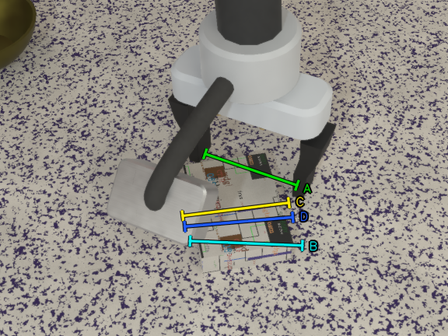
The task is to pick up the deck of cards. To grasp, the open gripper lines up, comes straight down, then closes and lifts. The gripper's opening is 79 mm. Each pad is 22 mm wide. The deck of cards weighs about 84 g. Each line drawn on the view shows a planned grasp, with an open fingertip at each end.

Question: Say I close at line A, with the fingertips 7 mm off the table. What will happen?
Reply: It slips out as the fingers close.
